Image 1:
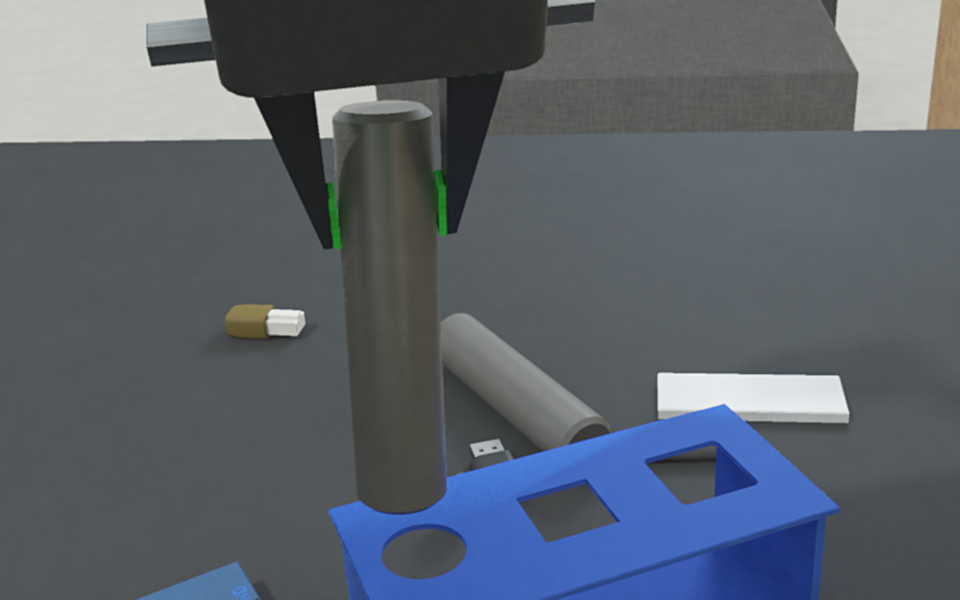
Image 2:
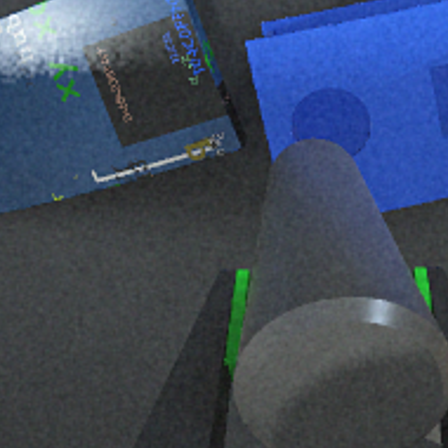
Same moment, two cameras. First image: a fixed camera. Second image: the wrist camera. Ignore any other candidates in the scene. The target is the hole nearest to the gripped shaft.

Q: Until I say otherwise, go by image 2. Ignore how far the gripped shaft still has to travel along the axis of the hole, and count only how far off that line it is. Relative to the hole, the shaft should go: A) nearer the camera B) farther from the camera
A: A
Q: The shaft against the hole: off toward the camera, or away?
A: away
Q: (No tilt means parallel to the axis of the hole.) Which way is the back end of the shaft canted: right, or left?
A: It's canted right.
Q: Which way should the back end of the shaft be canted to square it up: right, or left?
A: It should be canted left.
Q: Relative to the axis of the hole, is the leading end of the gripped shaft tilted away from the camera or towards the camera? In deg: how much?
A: away, 9°
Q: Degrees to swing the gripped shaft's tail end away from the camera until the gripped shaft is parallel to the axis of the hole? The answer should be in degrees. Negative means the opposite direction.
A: 9
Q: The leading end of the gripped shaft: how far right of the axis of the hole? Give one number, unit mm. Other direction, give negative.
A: -4.5
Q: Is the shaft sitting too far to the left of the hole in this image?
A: Yes
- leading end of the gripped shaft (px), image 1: (402, 496)
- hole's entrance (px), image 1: (423, 550)
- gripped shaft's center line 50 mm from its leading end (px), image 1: (393, 325)
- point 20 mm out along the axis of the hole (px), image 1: (418, 494)
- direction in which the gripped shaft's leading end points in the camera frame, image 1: [0.03, 0.95, 0.31]
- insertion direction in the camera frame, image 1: [0.06, 0.89, 0.45]
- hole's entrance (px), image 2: (330, 126)
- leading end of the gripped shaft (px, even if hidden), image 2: (314, 180)
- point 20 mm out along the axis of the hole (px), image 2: (331, 146)
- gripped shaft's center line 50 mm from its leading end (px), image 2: (322, 238)
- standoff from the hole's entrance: 25.9 mm
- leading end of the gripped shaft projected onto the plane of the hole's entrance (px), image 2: (315, 150)
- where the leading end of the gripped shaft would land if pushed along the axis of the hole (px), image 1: (410, 570)
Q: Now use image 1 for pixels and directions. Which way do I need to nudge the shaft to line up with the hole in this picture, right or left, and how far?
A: Right, 4.4 mm
